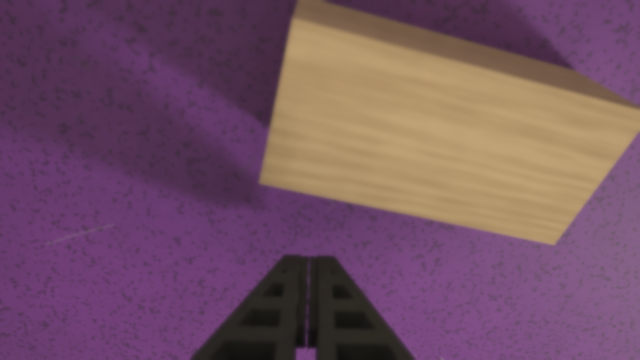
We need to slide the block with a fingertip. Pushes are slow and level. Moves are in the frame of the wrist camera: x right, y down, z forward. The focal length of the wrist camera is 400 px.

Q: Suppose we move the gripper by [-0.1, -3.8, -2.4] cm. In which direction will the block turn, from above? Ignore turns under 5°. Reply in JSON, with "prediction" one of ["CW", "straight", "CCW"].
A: {"prediction": "CW"}
